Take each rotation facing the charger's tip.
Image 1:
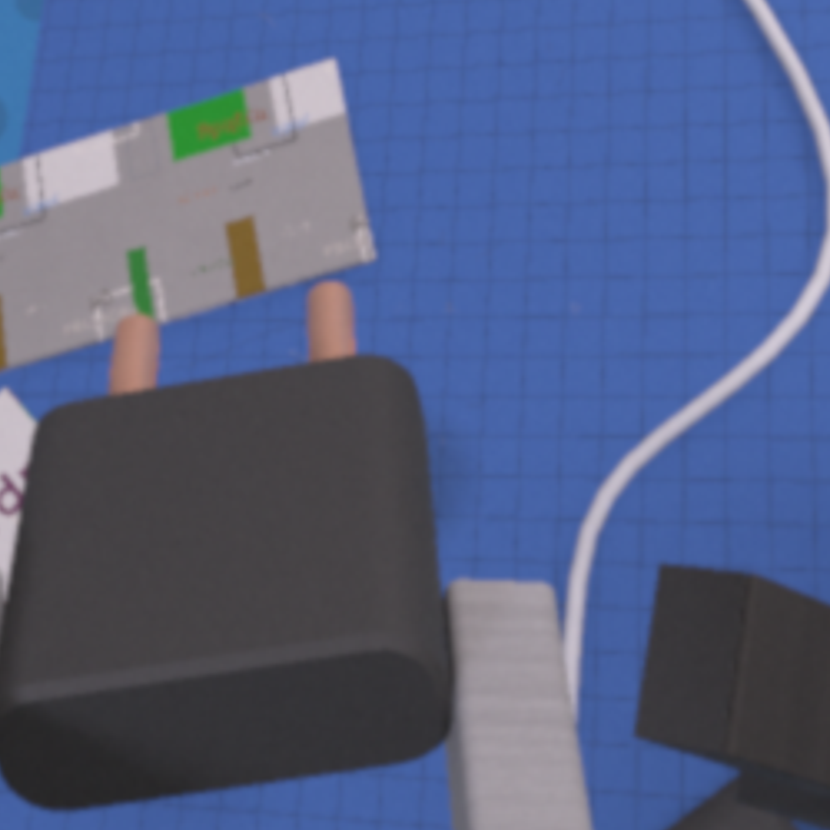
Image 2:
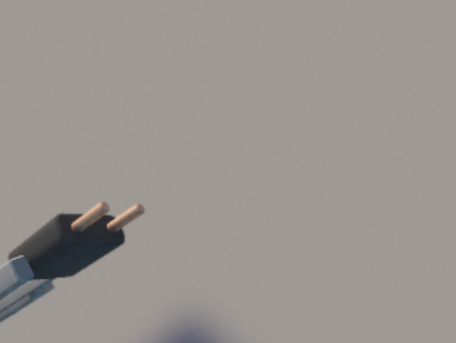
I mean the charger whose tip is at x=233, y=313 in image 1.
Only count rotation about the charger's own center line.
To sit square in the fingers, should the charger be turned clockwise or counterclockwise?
Counterclockwise
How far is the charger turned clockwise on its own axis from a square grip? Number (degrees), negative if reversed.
14
